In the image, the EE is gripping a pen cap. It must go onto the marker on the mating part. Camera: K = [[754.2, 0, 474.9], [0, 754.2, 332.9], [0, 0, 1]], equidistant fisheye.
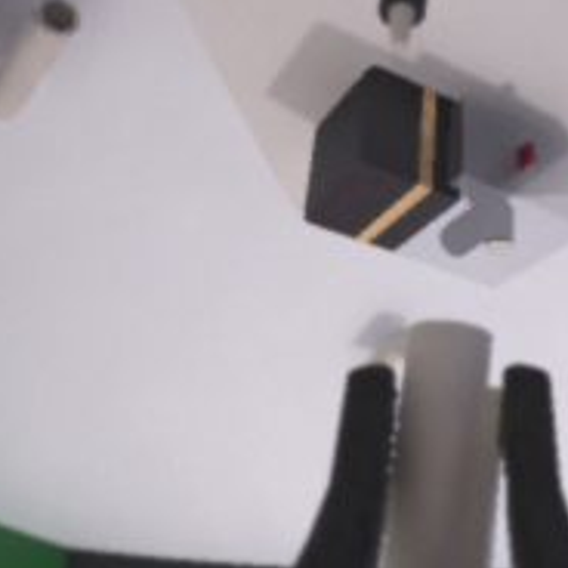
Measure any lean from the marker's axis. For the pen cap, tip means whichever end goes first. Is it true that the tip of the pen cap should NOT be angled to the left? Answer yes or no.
no
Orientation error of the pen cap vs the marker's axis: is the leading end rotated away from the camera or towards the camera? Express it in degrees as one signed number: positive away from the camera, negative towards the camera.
-8
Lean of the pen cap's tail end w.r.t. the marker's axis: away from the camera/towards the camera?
away
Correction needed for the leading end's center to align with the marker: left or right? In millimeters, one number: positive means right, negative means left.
-8
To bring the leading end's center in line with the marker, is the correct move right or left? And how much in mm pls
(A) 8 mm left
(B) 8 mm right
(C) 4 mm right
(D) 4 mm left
A
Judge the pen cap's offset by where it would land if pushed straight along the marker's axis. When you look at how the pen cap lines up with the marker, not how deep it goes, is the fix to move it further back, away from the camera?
No
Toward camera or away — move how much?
21 mm toward the camera.
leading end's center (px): (451, 331)
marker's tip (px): (398, 47)
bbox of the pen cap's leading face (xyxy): [408, 318, 493, 343]
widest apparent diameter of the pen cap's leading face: 85 px
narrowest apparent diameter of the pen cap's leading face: 23 px
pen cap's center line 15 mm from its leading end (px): (438, 451)
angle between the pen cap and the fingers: 33°
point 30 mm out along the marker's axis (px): (381, 266)
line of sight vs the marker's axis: 45°
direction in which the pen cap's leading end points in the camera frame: [0.10, -0.96, 0.28]
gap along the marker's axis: 27 mm
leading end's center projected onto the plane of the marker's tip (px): (454, 154)
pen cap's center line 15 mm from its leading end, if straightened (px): (449, 449)
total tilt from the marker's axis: 9°
